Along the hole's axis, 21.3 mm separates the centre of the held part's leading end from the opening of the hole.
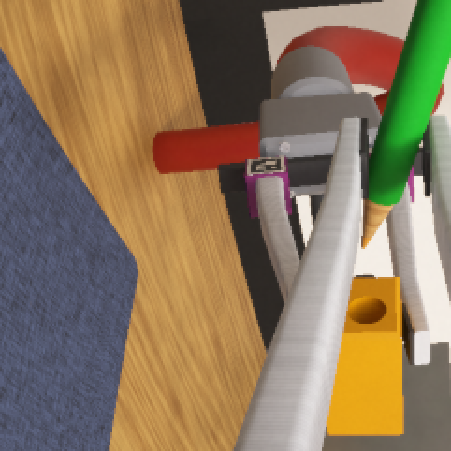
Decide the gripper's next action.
Tilt the held part's back end 15° to the left and 7° further from the camera, pivoting on its leading end. Then guide it straight in.

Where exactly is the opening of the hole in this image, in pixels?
(366, 310)

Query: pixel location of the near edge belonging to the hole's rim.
(367, 324)

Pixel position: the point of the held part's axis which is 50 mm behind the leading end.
(418, 77)

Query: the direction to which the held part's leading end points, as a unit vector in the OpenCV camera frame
[-0.24, 0.75, 0.62]

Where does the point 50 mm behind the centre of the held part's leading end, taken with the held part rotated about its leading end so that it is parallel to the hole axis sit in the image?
(352, 60)

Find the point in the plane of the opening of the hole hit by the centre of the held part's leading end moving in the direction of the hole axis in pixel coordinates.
(366, 309)
